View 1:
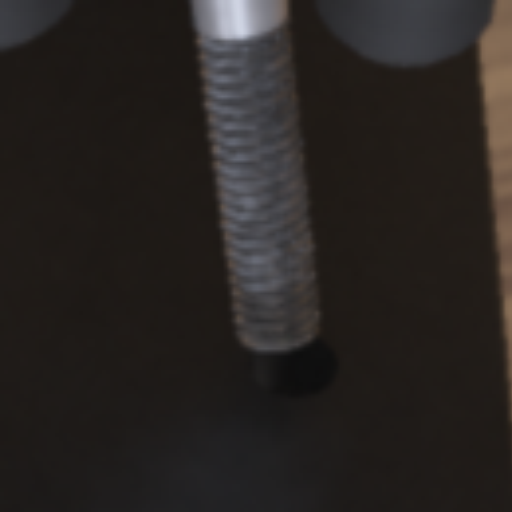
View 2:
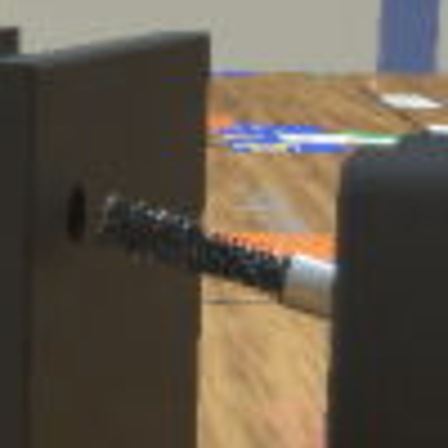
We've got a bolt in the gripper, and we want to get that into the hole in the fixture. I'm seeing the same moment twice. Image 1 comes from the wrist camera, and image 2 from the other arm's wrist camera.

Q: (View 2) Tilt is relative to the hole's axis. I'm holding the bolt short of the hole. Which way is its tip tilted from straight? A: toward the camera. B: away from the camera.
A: A
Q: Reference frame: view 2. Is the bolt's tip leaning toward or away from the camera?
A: It's leaning toward the camera.
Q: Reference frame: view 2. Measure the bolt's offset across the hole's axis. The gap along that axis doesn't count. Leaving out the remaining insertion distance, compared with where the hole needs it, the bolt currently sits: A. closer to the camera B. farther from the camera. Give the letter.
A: B
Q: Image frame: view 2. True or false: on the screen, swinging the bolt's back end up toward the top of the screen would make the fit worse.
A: False
